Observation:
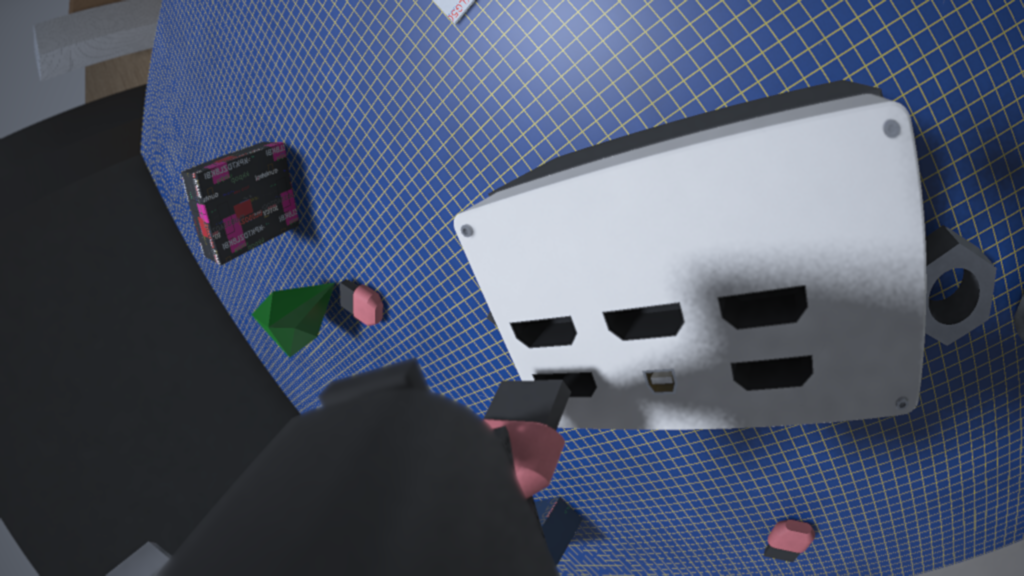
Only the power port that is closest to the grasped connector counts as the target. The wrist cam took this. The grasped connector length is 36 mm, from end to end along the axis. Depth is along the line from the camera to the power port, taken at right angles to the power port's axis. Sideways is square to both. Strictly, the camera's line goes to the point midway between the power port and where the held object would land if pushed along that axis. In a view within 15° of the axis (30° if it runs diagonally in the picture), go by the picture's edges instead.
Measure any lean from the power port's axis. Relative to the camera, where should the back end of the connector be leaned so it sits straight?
Toward the camera
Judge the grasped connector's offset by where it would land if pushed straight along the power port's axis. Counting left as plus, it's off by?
6.3 mm
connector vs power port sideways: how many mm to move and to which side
6.3 mm, right
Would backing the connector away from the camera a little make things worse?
No
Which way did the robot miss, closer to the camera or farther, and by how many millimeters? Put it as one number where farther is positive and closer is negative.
-2.3 mm
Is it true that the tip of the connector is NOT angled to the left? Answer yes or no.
no
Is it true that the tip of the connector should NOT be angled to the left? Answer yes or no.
yes
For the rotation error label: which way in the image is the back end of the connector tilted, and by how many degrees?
Right, 12°
